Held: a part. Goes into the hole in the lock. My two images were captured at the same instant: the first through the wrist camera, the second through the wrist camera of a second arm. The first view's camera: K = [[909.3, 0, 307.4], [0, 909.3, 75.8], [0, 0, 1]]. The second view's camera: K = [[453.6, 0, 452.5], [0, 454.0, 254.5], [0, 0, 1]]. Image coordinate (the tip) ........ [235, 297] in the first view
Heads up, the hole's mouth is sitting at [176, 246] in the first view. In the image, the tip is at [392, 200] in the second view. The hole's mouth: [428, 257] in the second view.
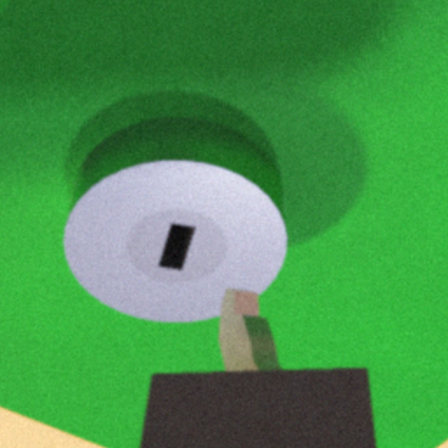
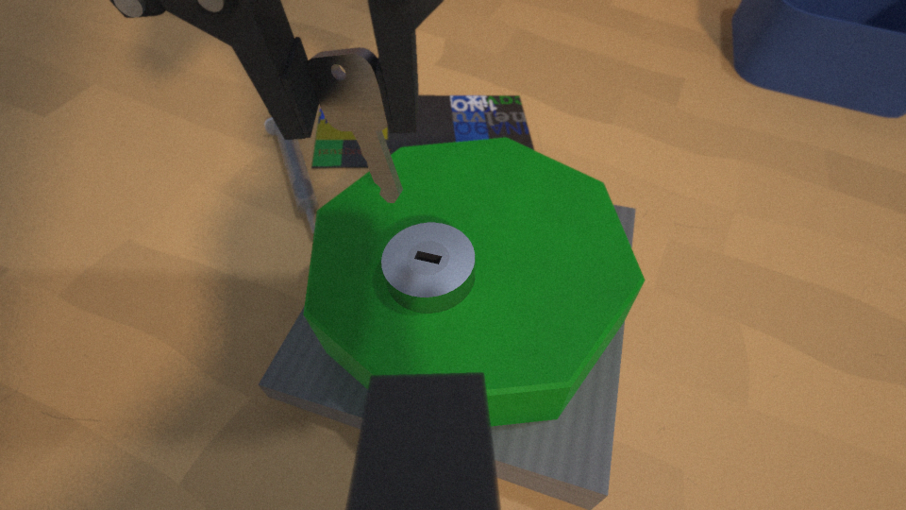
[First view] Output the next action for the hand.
Swing the part's tail end 8° left and 11° away from the camera, pivoting on its tip. Move the part 7.4 mm left and 9.9 mm away from the camera. Then slide it straight in.
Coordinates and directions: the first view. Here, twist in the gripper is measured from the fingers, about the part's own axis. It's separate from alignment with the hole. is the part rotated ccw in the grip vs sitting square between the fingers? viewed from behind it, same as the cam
no
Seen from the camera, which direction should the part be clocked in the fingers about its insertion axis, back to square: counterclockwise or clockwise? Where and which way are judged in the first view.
counterclockwise
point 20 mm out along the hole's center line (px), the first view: [169, 366]
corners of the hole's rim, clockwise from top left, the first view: [171, 222], [196, 226], [182, 270], [157, 266]
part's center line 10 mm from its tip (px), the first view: [250, 354]
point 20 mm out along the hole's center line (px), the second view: [421, 215]
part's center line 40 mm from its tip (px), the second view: [342, 68]
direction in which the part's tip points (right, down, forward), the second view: [0.22, 0.72, 0.66]
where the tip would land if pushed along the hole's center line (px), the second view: [401, 238]
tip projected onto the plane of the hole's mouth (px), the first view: [233, 192]
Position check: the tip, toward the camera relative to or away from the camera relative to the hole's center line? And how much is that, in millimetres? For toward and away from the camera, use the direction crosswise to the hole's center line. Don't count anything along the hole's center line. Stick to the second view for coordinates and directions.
away, 9.8 mm
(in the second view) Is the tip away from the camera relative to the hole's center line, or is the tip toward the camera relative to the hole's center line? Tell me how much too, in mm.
away, 9.8 mm
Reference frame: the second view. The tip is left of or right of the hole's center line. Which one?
left
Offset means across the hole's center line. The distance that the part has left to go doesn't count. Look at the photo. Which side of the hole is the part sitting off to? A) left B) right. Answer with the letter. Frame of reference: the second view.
A
